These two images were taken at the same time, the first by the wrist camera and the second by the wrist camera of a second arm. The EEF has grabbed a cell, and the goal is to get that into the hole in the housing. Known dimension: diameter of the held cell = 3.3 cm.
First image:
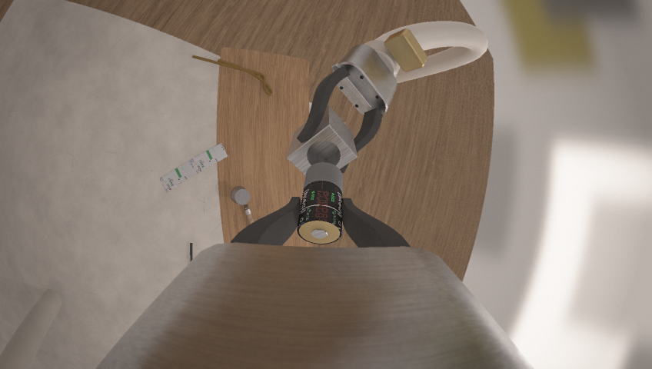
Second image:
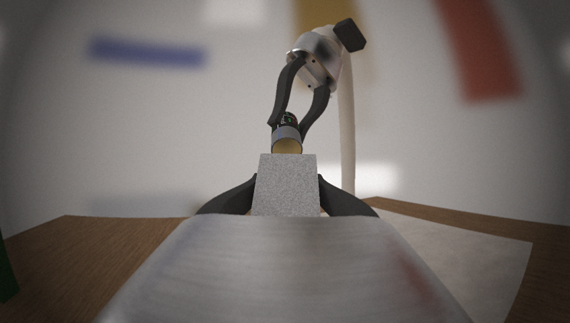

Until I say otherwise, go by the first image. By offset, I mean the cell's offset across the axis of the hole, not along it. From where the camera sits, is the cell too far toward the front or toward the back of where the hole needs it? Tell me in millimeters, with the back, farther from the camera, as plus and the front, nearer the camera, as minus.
+4 mm
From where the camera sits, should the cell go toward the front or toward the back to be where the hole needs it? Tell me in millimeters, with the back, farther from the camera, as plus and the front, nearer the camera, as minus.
-4 mm
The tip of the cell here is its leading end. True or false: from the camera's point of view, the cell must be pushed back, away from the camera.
False
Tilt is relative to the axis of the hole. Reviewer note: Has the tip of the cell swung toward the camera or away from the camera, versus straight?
The tip has swung 9° toward the camera.
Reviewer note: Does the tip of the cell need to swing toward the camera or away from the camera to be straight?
The tip needs to swing 9° away from the camera.
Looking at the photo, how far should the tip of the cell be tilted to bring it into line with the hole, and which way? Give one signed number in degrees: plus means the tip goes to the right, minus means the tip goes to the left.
-3°
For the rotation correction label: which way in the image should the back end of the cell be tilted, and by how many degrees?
Right, 3°
